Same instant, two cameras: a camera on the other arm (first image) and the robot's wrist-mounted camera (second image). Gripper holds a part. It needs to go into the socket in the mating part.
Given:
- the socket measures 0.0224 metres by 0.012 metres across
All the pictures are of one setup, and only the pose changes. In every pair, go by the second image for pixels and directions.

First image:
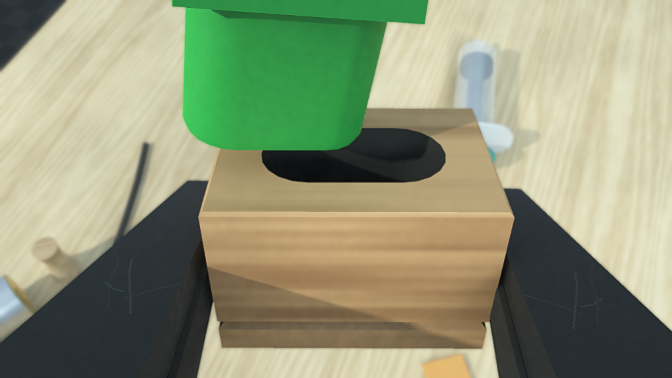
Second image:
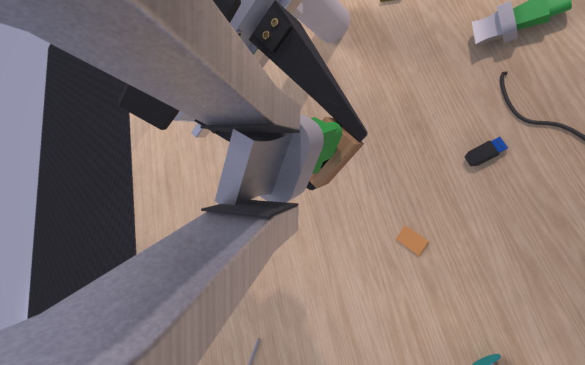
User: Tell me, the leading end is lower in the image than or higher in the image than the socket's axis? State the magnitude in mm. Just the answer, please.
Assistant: Higher, 6.5 mm
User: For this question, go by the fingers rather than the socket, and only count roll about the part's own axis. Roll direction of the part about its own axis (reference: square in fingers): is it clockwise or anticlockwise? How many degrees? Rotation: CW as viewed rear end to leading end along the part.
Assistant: Clockwise, 27°
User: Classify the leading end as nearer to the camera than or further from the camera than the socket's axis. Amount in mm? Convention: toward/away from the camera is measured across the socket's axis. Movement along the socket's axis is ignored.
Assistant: Nearer, 6.9 mm
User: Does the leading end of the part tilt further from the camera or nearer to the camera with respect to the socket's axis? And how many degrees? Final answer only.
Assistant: Nearer, 7°
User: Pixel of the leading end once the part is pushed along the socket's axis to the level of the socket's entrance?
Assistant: (331, 140)
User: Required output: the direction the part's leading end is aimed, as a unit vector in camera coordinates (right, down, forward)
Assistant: [0.50, -0.24, 0.83]
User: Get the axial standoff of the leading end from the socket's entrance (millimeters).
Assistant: 3.8 mm

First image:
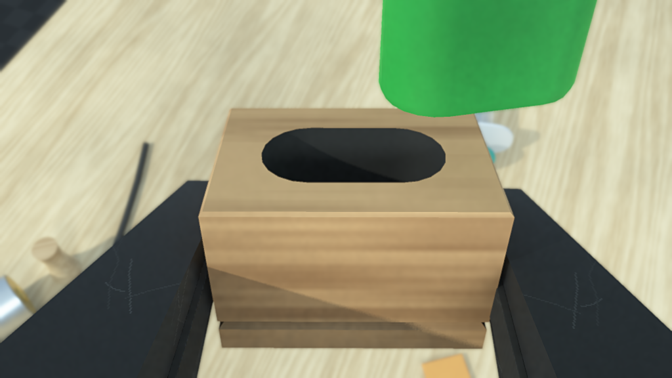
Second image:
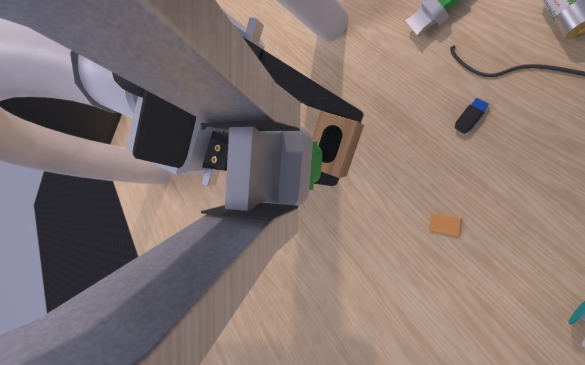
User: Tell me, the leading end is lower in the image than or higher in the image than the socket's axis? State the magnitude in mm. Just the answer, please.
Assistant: Lower, 11.5 mm
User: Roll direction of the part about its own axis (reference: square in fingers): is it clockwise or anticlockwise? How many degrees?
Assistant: Clockwise, 4°
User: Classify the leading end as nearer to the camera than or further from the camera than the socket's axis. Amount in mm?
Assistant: Further, 6.3 mm
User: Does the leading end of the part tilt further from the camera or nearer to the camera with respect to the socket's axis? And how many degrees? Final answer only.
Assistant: 0°
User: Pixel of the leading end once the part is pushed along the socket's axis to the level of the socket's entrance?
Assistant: (318, 163)
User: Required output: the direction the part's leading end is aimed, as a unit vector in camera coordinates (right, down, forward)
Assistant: [0.36, -0.06, 0.93]
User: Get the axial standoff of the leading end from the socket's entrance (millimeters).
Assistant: 10.4 mm

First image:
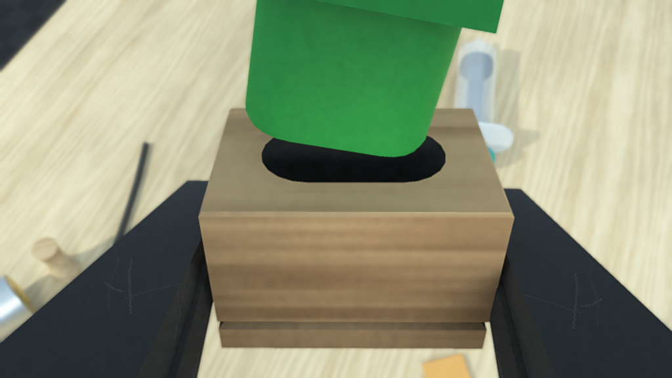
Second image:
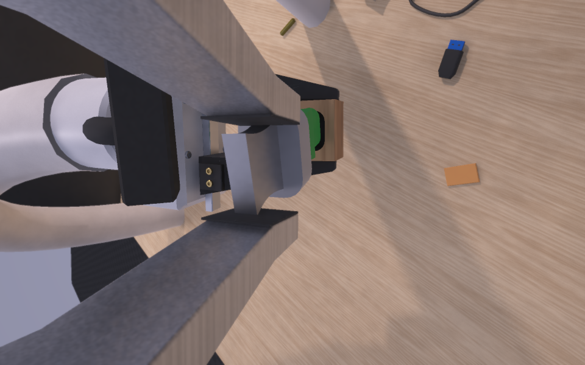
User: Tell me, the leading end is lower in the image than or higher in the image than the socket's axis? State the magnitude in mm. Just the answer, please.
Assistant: Higher, 2.3 mm
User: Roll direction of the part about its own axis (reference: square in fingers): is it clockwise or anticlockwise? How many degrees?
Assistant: 0°
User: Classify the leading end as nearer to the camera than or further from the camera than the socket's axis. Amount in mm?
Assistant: Further, 0.5 mm
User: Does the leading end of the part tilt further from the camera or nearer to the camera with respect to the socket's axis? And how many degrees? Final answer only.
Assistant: 0°
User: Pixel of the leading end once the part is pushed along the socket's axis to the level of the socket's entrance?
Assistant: (313, 127)
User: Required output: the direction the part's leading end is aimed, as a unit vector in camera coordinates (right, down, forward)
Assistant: [0.34, -0.35, 0.87]
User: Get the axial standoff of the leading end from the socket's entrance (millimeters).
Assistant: 4.4 mm

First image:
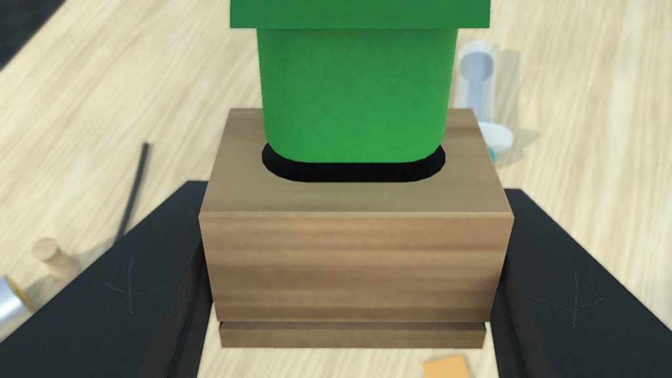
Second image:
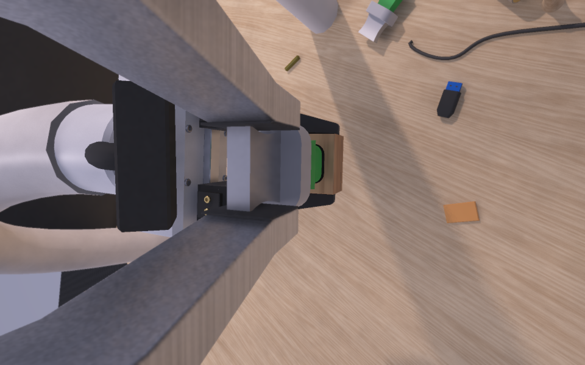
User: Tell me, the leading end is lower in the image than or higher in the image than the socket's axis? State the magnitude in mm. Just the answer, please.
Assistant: 0.0 mm
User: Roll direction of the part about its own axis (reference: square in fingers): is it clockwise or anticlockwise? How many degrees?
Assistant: 0°
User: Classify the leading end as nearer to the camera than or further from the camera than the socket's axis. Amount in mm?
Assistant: 0.0 mm
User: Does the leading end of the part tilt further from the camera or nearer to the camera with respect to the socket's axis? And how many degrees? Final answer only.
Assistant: 0°
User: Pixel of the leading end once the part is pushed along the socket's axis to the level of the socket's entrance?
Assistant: (313, 163)
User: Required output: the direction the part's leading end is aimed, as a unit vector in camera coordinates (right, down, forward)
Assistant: [0.36, -0.06, 0.93]
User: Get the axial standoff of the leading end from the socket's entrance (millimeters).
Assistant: 2.2 mm

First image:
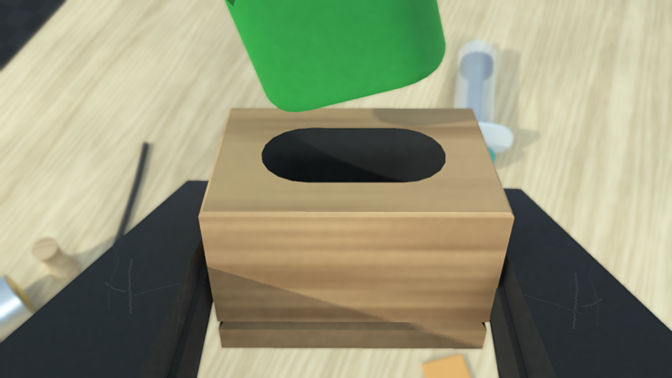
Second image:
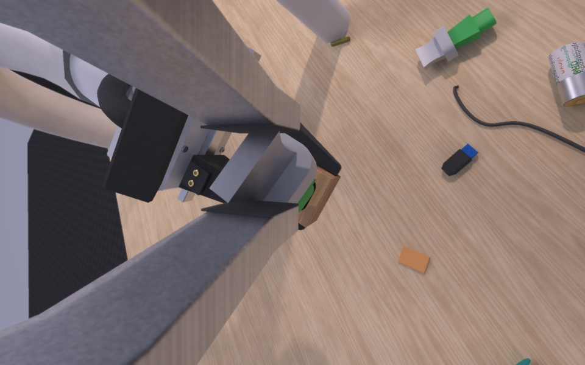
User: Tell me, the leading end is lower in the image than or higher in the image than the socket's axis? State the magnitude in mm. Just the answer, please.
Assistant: Lower, 1.6 mm
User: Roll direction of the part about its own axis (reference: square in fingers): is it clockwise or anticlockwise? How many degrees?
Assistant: Clockwise, 31°
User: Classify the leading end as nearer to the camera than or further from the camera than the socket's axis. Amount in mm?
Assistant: Nearer, 1.3 mm
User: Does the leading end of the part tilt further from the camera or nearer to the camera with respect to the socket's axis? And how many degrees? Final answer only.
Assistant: Further, 12°
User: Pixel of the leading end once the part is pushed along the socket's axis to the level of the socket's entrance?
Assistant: (304, 195)
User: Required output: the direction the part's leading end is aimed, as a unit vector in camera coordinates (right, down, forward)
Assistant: [0.24, 0.21, 0.95]
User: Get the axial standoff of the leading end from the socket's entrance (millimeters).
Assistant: 9.3 mm
